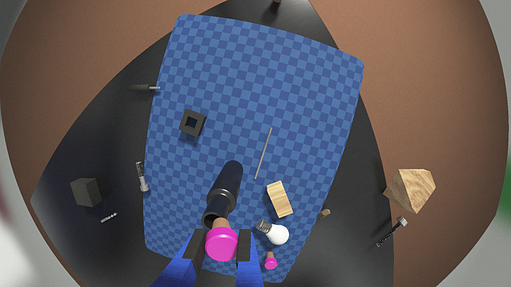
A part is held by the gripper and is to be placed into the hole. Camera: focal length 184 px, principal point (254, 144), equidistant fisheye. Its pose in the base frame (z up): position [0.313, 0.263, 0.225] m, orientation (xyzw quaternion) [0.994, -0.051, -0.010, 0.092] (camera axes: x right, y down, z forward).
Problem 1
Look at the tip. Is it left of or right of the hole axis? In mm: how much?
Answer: right, 5.5 mm
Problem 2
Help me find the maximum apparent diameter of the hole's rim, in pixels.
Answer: 20 px
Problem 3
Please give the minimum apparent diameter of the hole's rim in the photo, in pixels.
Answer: 15 px
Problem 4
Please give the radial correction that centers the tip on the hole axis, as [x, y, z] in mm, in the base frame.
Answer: [-7.3, -2.5, 0.0]
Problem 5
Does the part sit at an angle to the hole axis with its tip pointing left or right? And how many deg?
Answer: left, 9°
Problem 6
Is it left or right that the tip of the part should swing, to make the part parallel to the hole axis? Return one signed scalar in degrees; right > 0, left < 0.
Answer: +9
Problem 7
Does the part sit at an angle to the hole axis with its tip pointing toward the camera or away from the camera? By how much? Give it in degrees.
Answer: away, 9°
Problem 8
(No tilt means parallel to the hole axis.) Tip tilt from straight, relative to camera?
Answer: 9° away from the camera.
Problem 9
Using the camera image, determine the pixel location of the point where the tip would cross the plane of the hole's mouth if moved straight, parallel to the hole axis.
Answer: (222, 219)
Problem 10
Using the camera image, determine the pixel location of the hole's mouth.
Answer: (213, 222)
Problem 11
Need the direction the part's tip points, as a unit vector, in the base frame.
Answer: [-0.21, -0.07, -0.97]
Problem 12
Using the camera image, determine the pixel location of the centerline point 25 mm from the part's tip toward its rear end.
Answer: (222, 246)
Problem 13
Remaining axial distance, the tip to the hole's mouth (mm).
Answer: 6.8 mm
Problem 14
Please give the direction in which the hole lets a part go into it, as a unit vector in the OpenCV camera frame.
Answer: [0.01, -0.18, 0.98]
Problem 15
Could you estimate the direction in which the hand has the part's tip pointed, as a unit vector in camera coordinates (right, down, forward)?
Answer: [-0.20, -0.09, 0.98]
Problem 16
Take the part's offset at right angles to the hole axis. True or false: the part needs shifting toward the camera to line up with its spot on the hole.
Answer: False
